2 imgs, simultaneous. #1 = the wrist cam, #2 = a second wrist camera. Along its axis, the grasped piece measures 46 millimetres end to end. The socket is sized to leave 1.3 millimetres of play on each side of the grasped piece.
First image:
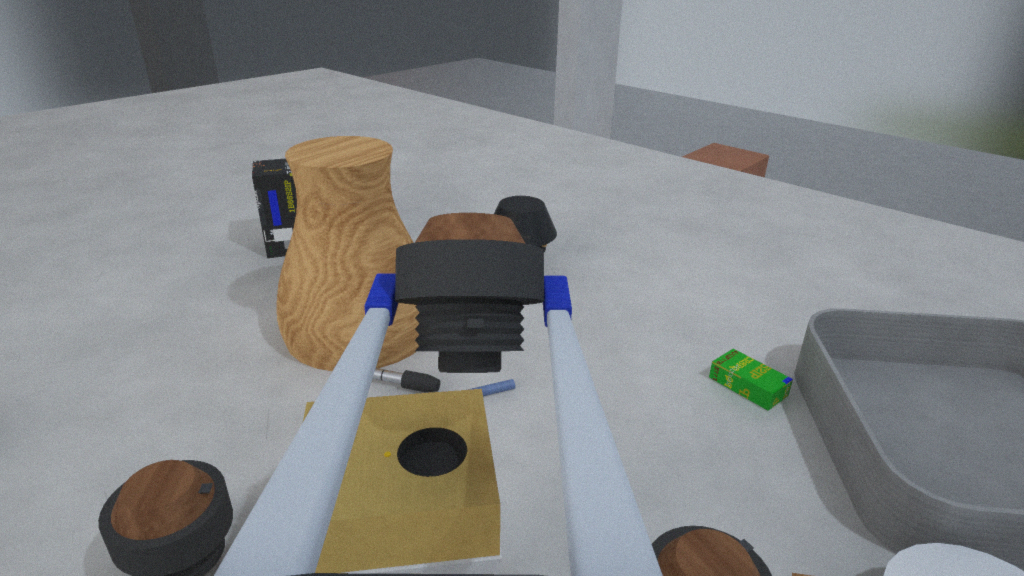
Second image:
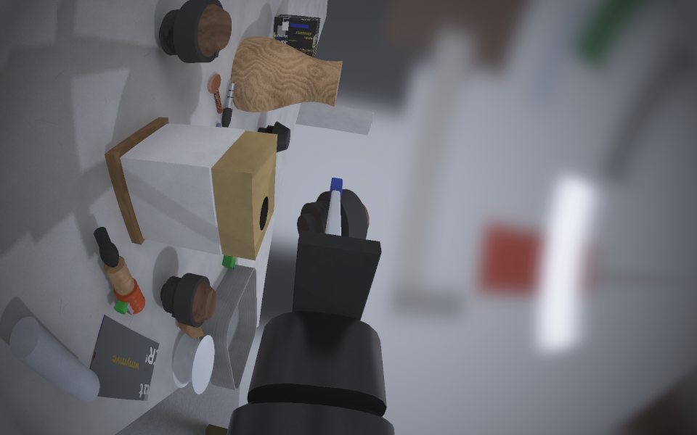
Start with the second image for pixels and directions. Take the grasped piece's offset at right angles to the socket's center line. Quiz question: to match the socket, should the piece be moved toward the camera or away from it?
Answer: Toward it
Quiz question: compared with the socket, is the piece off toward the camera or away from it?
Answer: Away from it
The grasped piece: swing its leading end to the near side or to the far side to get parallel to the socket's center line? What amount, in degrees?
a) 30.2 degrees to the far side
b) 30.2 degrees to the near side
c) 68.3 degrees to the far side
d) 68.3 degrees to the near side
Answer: a
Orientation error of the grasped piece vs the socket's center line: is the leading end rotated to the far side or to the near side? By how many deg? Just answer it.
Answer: near side, 30.2 degrees
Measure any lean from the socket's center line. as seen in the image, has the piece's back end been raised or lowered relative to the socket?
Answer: it's been raised.
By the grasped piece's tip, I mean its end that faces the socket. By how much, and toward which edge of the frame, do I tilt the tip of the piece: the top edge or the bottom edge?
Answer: 17.9° toward the top edge
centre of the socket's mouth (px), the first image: (432, 450)
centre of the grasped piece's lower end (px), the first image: (469, 371)
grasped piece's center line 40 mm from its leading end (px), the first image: (470, 239)
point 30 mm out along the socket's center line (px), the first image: (427, 372)
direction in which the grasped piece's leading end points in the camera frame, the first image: [0.00, 1.00, -0.09]
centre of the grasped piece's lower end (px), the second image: (303, 229)
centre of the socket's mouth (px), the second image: (264, 213)
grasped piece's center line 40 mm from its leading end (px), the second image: (352, 218)
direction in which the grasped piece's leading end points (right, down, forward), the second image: [-0.81, 0.16, -0.56]
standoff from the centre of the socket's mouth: 24.7 mm
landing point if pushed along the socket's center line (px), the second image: (266, 223)
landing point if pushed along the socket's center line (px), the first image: (471, 434)
